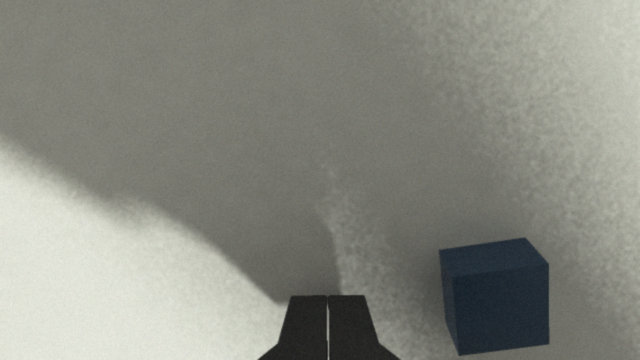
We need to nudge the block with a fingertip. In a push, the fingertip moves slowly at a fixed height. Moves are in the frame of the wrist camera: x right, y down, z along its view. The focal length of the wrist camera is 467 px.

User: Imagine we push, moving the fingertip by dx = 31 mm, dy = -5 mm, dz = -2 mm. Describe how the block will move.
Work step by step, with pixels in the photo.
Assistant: The push goes from [327, 318] to [461, 300].
In the photo, it goes mostly right.
The center of mass is at [492, 295].
The push's line passes through the center of mass.
Pushing right, through the center of mass, slides it with almost no turn.
Answer: It slides along with almost no turn.

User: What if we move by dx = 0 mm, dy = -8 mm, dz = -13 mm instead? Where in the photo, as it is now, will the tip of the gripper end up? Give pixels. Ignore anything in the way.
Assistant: [328, 297]
